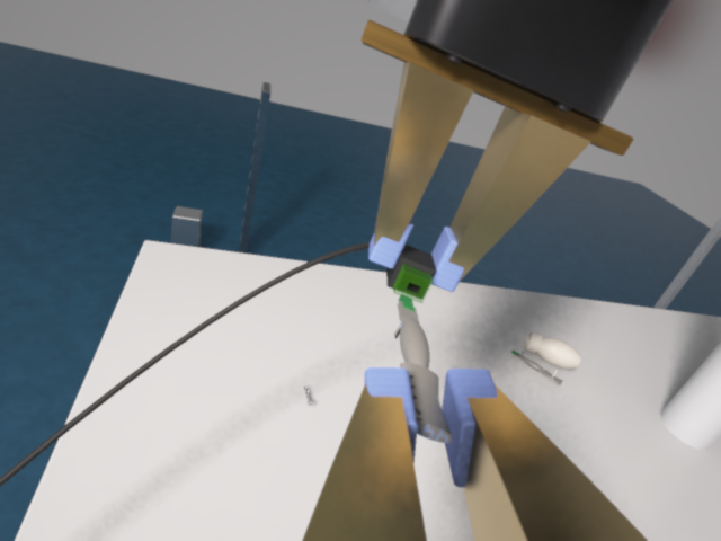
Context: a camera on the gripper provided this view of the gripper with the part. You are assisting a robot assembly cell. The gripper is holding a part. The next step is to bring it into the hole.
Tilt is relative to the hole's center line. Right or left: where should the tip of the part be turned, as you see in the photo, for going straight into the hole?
right
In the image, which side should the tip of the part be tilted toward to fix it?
Right
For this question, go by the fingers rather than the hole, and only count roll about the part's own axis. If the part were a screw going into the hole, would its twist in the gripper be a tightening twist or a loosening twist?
It would be a tightening twist of 25 degrees.
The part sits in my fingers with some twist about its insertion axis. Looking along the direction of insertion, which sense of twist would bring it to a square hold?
Counterclockwise
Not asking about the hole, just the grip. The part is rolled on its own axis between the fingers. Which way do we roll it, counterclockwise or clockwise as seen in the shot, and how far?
Counterclockwise, 25°
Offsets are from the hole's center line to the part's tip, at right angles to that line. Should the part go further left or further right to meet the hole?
right
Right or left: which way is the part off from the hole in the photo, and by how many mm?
Left, 3.2 mm
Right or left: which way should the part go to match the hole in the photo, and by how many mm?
Right, 3.2 mm
